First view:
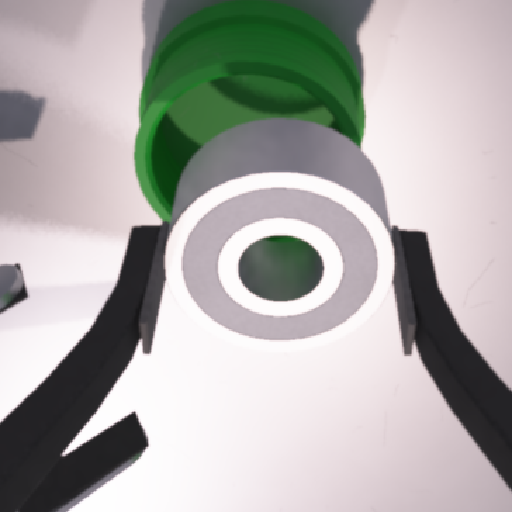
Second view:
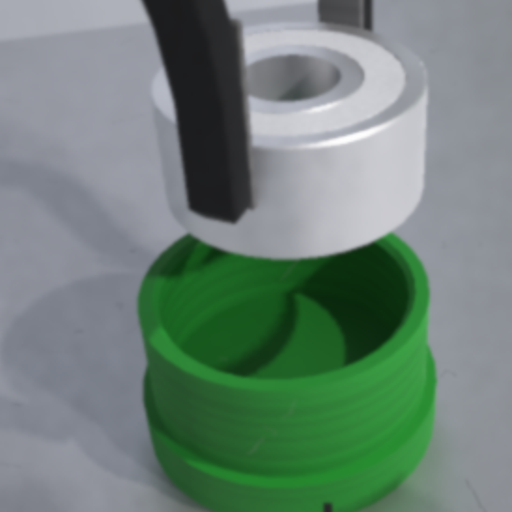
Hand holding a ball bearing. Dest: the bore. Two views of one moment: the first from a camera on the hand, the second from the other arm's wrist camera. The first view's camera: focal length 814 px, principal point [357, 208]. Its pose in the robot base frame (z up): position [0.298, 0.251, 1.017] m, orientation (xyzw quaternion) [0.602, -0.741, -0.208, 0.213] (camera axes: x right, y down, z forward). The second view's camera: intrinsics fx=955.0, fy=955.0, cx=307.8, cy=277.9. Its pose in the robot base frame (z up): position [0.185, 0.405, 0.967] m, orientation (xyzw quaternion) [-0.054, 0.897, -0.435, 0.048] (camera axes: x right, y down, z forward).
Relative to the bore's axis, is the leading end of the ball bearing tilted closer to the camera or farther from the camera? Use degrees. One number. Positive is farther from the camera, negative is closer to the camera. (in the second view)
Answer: 0

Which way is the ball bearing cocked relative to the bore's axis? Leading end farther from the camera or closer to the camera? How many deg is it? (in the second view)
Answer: 0°

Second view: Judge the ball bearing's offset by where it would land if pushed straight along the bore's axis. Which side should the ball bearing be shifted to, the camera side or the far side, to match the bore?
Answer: The camera side, 6.4 mm.

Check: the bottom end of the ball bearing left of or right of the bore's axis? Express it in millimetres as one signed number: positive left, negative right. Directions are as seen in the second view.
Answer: -3.0

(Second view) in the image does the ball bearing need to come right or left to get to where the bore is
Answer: left
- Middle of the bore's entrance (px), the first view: [250, 166]
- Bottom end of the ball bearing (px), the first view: [282, 210]
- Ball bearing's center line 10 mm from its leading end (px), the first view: [281, 240]
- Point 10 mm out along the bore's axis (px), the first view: [247, 192]
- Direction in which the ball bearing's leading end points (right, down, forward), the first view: [-0.06, -0.57, 0.82]
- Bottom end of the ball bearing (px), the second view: [294, 181]
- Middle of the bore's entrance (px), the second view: [283, 287]
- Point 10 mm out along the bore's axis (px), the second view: [279, 239]
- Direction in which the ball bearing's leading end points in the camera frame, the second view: [0.04, 0.79, 0.62]
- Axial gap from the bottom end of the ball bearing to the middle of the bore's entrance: 16.7 mm
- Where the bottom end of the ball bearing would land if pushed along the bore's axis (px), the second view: [299, 263]
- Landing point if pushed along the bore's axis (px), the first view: [283, 166]
